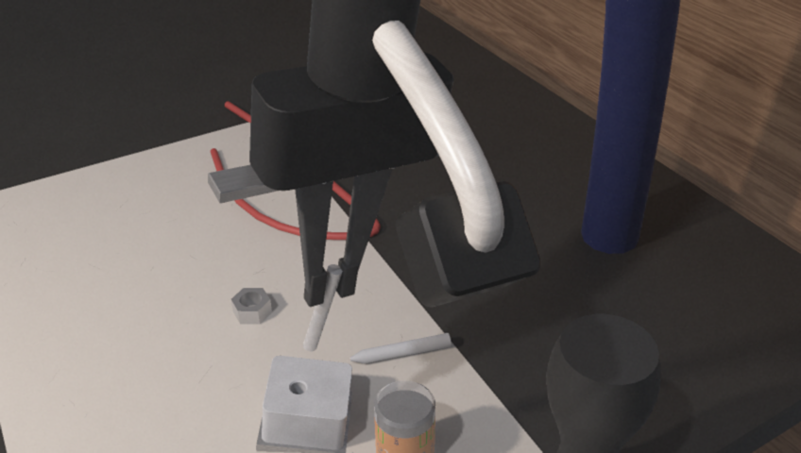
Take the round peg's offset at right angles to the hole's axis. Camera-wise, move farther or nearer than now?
Farther
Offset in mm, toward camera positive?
38 mm
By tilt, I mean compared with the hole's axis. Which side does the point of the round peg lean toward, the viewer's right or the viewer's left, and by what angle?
The viewer's left, 9°
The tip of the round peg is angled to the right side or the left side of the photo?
It is angled to the left side.
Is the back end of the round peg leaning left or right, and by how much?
Right, 9°
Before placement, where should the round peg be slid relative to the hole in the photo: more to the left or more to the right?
It should be slid more to the left.
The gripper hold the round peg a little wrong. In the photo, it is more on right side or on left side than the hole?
Right side
